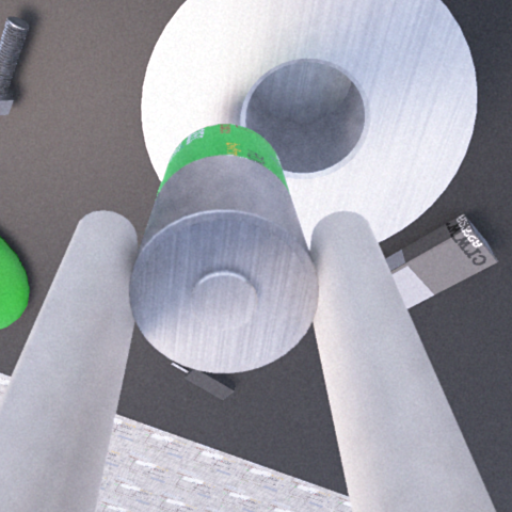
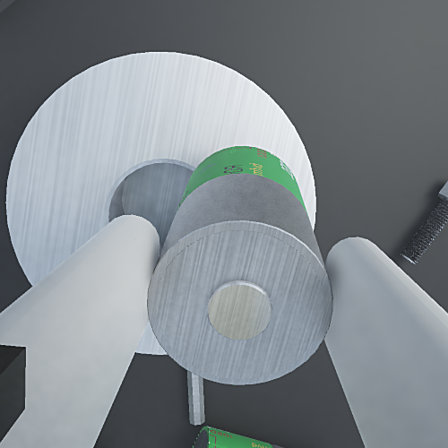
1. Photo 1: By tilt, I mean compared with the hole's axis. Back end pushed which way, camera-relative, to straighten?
Away from the camera.
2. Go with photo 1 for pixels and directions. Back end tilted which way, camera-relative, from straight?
Toward the camera.
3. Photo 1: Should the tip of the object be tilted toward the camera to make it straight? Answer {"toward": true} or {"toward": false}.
{"toward": true}
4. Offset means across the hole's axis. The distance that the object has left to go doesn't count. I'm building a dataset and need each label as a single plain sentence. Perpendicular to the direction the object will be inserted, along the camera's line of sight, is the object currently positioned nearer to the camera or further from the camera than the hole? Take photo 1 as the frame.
It is positioned further from the camera.
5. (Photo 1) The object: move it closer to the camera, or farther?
Closer
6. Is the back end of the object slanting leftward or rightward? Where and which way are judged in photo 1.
It slants rightward.
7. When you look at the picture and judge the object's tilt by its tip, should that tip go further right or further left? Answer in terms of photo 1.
The tip should go further right.
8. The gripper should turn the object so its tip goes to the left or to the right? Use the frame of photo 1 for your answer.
So the tip goes to the right.
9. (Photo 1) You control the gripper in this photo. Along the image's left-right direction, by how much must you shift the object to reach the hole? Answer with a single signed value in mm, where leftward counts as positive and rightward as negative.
-21 mm
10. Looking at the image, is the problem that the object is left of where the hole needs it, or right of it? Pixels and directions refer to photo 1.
It's left of it.
